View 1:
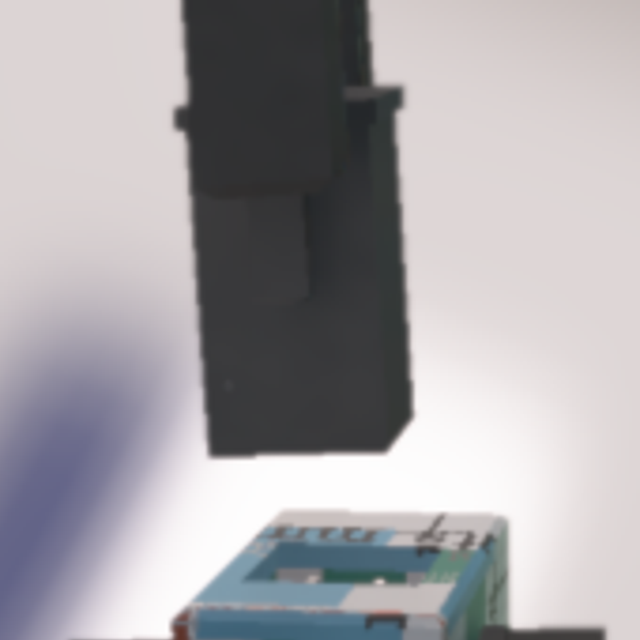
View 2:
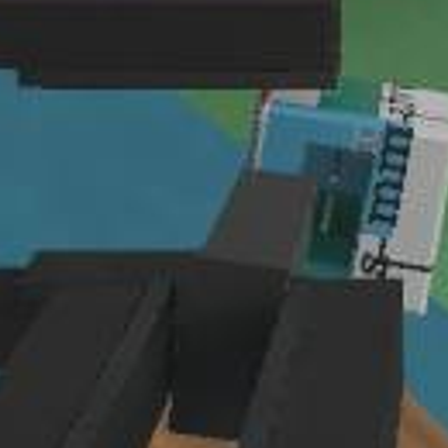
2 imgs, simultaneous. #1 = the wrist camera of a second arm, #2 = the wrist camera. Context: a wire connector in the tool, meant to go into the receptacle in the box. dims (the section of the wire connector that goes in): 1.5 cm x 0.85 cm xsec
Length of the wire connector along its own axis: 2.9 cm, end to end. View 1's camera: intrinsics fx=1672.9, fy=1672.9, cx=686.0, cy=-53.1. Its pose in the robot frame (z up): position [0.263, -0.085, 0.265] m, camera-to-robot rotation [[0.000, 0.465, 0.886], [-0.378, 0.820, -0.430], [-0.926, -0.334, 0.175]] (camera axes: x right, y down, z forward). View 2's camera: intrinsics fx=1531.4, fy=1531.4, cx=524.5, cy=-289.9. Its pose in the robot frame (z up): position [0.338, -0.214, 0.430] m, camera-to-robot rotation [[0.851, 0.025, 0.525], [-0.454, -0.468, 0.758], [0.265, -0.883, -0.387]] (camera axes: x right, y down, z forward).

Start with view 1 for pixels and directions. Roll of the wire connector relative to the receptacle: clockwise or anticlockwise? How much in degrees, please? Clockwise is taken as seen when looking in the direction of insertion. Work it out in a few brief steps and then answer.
Across its tip, its midline runs from x=226, y=443 to x=403, y=437
Matched to the receptacle, that would run from x=227, y=442 to x=402, y=438
So it's rolled about 2° anticlockwise
Final answer: 2 degrees anticlockwise
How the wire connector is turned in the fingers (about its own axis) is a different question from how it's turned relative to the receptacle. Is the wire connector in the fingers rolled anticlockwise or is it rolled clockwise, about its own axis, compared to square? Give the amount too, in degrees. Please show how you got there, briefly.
Across its tip, its midline runs from x=226, y=443 to x=403, y=437
Square in the fingers, that would run from x=222, y=448 to x=405, y=432
So it's rolled about 10° clockwise
Final answer: 10 degrees clockwise
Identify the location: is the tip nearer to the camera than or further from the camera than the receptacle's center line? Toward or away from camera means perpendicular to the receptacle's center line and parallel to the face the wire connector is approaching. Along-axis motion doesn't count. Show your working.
View 1: tip at x=314, y=440, receptacle at x=345, y=563
View 2: tip at x=270, y=238, receptacle at x=328, y=208
Let g be the gap along the axis, d the offset away from view 1's camera, and s the offset to the right in view 1
s ≈ -2.4 mm
In view 1 it looks 9.8 mm out along the axis: 0.94 g + 0.35 d = 9.8
In view 2 it looks -5.6 mm across the axis (right is positive): 0.94 d + 0.34 s = -5.6
Solving: g = 12.3 mm, d = -5.1 mm
Final answer: Nearer
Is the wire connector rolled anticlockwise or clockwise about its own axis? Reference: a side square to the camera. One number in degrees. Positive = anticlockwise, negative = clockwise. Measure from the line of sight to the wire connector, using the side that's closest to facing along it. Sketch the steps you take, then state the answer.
Across its tip, its midline runs from x=226, y=443 to x=403, y=437
Square to the camera, that would run from x=220, y=452 to x=405, y=428
So it's rolled about 18° clockwise
Final answer: -18
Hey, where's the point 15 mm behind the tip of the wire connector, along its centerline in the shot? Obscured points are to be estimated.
x=302, y=261
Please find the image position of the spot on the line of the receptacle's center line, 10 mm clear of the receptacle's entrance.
x=343, y=448
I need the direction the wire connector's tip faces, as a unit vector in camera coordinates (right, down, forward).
[0.06, 1.00, 0.04]
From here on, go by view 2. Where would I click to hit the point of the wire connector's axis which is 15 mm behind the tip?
x=250, y=292
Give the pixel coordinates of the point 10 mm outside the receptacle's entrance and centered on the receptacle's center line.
x=321, y=243
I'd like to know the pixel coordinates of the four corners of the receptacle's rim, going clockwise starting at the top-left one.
x=303, y=141, x=375, y=153, x=352, y=276, x=280, y=264
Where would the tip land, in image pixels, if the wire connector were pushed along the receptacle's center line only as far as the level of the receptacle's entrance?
x=282, y=196
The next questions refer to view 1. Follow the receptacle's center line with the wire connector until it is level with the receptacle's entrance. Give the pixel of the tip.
x=317, y=589
